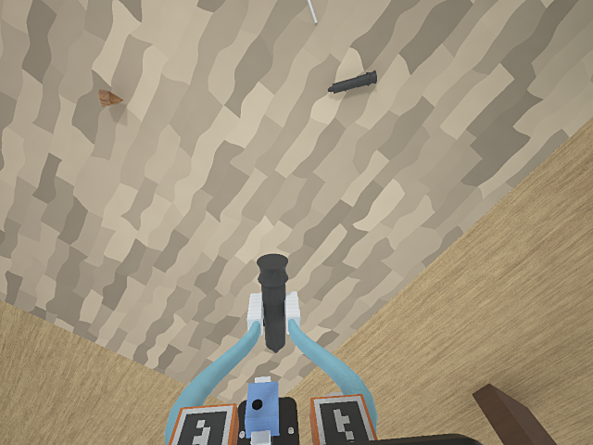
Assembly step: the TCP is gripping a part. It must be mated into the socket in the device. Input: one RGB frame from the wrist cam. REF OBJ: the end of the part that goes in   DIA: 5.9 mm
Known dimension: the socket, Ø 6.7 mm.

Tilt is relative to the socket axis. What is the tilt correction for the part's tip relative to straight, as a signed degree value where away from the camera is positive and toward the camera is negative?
-2.1°

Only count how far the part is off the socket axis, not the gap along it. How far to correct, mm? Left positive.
12 mm
